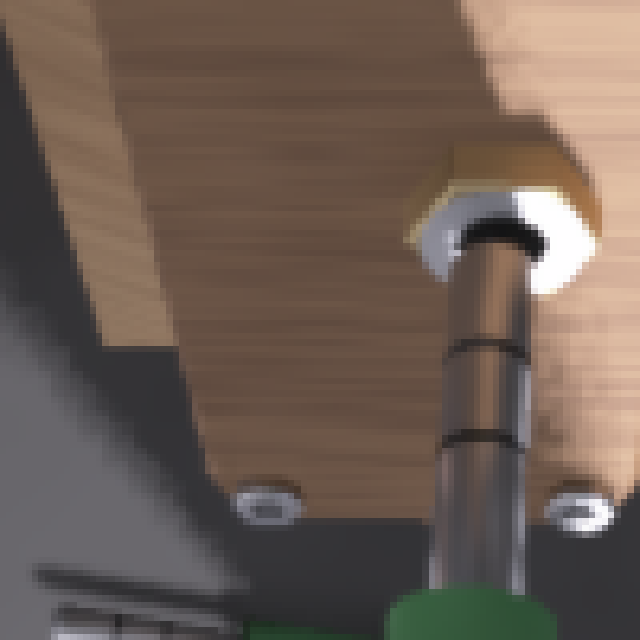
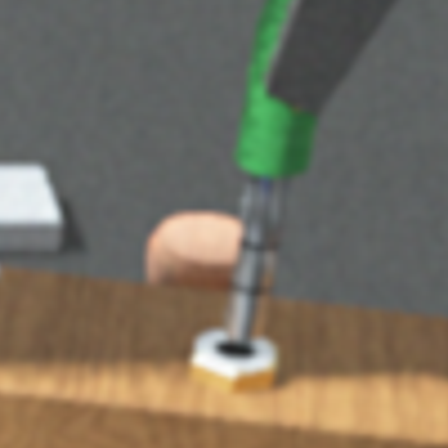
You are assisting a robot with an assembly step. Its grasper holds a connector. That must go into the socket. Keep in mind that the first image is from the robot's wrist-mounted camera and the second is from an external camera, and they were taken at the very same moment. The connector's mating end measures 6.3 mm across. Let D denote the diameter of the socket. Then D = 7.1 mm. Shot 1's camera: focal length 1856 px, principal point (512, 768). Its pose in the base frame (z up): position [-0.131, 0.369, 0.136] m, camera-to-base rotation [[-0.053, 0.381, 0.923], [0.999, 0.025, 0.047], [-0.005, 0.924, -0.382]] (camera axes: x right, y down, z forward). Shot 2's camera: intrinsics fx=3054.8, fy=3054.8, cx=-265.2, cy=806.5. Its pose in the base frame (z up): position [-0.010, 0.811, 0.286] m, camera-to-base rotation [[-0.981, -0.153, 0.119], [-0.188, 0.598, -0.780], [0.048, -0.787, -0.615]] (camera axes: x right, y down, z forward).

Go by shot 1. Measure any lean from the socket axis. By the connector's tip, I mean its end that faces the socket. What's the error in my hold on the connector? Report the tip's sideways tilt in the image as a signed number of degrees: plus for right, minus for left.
2°
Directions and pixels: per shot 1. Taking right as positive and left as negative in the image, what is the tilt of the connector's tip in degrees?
2°
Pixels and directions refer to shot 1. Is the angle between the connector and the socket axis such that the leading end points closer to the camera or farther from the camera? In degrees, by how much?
0°
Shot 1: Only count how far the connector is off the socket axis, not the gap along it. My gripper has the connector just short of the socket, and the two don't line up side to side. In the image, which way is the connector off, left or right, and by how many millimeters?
Left, 0.7 mm
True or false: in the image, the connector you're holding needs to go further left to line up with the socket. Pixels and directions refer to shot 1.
False
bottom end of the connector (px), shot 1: (492, 260)
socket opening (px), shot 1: (503, 245)
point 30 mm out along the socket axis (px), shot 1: (499, 604)
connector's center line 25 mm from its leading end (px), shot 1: (476, 559)
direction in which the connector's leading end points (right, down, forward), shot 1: [0.04, -0.92, 0.38]
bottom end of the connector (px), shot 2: (242, 337)
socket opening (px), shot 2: (235, 350)
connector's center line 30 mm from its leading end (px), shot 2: (272, 161)
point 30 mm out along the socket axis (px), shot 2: (264, 178)
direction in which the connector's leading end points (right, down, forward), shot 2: [-0.05, 0.81, 0.59]
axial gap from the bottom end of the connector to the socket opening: 2.1 mm
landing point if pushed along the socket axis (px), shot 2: (240, 348)
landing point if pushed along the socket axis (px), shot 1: (493, 237)
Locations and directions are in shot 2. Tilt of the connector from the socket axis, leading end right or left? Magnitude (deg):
0°
